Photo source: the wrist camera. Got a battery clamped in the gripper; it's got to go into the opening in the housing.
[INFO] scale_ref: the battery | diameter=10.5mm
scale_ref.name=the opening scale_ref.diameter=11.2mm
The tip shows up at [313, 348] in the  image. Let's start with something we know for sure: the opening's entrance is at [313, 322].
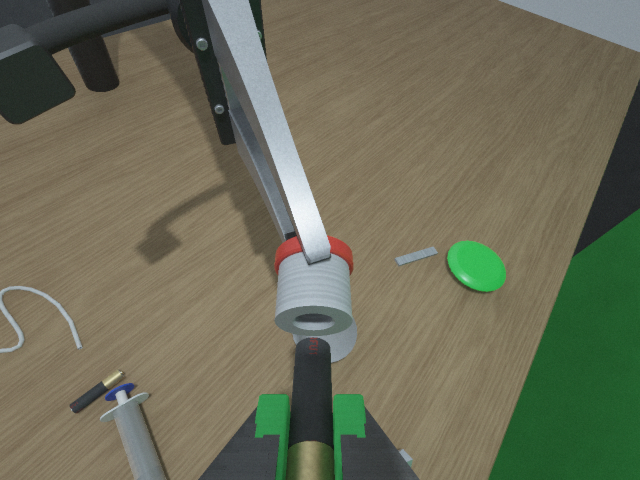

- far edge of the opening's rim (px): [313, 329]
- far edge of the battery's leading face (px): [312, 359]
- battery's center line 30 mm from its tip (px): [310, 458]
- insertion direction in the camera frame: [0.00, -0.81, 0.59]
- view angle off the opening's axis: 67.8 deg
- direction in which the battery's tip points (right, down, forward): [0.00, -0.53, 0.84]
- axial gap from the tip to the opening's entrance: 6.4 mm
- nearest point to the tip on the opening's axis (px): [313, 343]
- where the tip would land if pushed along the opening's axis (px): [313, 327]
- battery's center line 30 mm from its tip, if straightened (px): [312, 470]
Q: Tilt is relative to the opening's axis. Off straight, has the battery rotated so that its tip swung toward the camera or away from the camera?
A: Away from the camera
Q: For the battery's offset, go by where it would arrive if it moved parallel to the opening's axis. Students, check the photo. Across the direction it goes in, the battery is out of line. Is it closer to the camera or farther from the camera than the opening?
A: Farther
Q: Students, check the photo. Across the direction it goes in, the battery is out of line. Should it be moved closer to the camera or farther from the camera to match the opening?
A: Closer
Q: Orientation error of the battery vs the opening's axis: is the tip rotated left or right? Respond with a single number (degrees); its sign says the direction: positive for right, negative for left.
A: 0.6
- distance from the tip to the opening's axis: 4.2 mm
